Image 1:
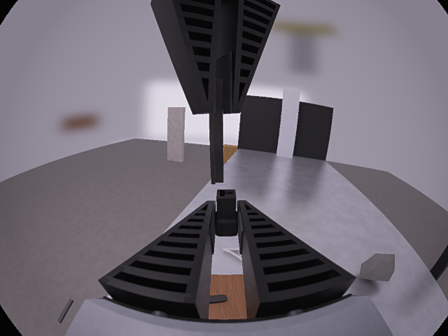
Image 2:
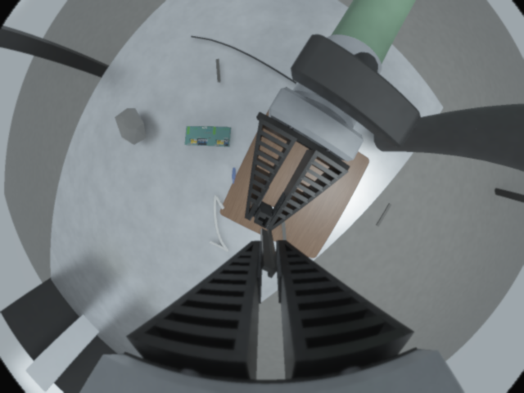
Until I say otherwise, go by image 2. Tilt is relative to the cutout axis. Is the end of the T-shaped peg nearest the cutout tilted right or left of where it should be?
left

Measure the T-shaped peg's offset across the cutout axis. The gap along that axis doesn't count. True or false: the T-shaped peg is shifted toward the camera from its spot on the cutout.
False

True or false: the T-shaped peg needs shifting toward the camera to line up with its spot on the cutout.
True

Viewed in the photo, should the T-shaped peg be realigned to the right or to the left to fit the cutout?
Left

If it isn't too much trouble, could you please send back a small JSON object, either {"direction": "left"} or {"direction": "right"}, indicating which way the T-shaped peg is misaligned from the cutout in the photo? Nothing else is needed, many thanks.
{"direction": "right"}

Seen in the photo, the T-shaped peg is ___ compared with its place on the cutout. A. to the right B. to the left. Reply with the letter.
A

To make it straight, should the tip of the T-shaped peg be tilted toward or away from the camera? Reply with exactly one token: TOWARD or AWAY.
TOWARD

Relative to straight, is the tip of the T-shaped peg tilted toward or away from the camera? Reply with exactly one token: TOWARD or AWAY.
AWAY

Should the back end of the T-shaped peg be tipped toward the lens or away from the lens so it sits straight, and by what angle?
Away from the lens, 3.8°
